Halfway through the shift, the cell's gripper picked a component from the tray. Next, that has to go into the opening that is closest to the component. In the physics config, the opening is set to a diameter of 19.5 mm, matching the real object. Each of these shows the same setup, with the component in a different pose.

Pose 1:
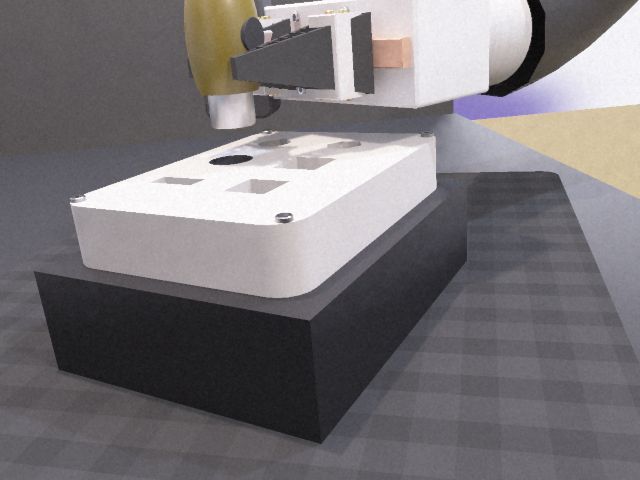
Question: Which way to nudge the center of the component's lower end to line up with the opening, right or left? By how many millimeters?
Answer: Left, 3 mm
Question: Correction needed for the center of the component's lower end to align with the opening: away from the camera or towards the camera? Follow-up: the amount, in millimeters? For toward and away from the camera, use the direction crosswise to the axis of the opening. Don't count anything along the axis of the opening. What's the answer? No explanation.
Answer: Away, 1 mm
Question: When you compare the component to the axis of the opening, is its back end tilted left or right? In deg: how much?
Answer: 0°
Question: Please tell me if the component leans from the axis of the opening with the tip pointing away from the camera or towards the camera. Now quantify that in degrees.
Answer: 0°
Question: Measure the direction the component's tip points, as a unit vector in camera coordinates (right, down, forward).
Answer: [0.08, 0.94, 0.34]

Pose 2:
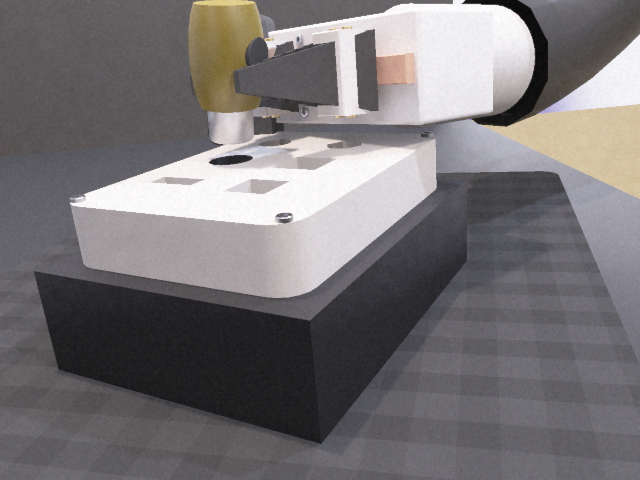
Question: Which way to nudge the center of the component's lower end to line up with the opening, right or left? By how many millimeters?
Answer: Left, 2 mm
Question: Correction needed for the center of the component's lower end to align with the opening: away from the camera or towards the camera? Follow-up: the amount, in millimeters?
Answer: Away, 1 mm
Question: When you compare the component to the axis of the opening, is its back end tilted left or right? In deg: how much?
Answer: Right, 4°
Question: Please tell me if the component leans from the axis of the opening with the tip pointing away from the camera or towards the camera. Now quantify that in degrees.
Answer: Away, 6°
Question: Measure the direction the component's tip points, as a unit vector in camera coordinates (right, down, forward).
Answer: [0.00, 0.90, 0.43]

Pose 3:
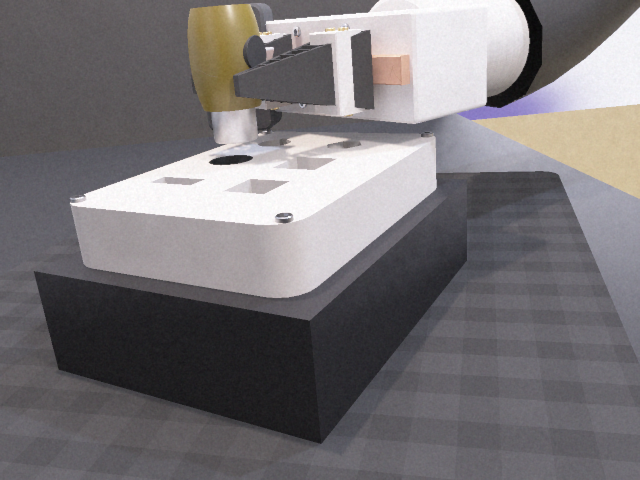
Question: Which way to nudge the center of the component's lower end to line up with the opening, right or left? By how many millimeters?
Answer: Left, 4 mm
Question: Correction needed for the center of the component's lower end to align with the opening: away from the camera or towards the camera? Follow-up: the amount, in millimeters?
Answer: Towards, 2 mm
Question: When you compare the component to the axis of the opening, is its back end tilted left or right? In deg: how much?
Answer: 0°
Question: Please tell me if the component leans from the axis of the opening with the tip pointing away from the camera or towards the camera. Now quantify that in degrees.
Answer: 0°
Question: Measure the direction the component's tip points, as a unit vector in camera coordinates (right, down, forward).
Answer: [0.08, 0.94, 0.34]

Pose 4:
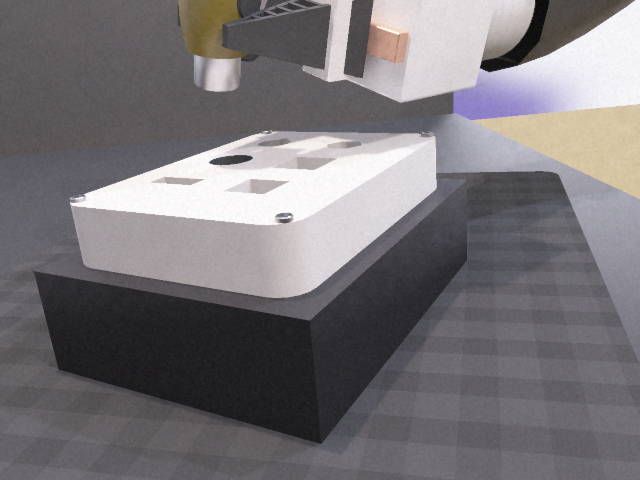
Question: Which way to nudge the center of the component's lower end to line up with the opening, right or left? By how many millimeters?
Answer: Right, 2 mm
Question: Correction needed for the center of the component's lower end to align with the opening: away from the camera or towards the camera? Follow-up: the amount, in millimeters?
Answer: 0 mm
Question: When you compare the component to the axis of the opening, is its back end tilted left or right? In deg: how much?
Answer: Right, 8°
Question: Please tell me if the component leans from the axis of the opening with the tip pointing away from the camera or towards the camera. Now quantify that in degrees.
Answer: Away, 13°
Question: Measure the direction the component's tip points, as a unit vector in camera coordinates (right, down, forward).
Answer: [-0.10, 0.85, 0.52]

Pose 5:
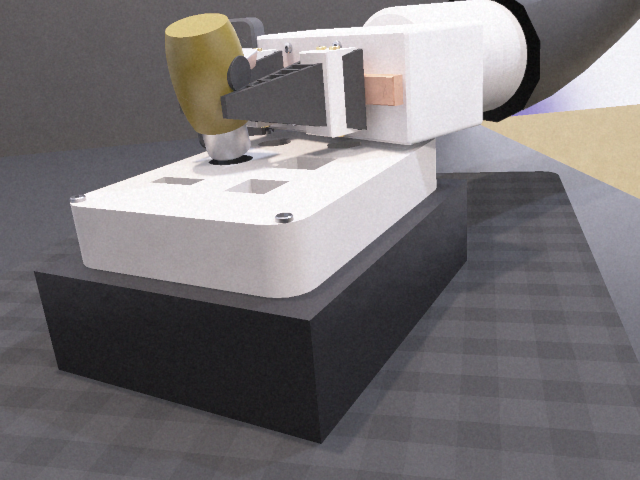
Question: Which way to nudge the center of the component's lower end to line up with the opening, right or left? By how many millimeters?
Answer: 0 mm
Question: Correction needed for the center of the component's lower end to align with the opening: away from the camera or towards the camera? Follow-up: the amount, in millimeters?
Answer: 0 mm
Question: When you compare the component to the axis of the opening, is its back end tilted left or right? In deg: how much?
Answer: Left, 7°
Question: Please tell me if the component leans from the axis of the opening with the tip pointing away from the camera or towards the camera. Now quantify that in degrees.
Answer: Away, 17°
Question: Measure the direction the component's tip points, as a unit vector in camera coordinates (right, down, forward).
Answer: [0.14, 0.78, 0.61]
